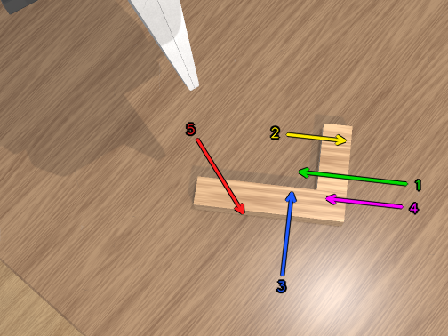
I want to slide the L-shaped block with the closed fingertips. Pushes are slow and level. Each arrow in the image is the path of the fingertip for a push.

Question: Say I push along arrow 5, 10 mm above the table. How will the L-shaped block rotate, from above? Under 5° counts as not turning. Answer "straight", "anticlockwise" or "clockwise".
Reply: anticlockwise
